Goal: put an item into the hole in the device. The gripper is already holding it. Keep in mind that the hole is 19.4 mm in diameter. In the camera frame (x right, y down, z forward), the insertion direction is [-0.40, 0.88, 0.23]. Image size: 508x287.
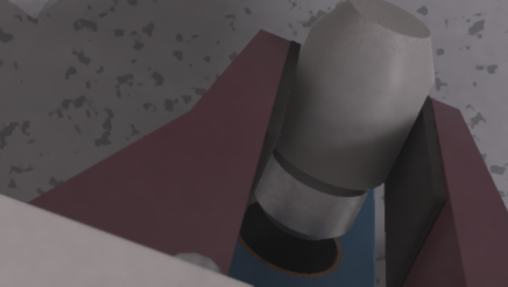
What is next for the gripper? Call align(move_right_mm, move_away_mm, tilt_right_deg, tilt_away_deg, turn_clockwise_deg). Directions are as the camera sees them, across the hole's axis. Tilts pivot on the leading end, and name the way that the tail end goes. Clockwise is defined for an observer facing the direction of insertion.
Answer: align(0.0, 0.0, 0, 0, 0)
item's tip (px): [297, 214]
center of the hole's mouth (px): [287, 235]
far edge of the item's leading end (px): [305, 197]
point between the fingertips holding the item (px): [343, 106]
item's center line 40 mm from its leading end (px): [389, 18]
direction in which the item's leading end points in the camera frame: [-0.40, 0.88, 0.23]
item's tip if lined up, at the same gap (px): [297, 214]
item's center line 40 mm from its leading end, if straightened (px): [389, 18]
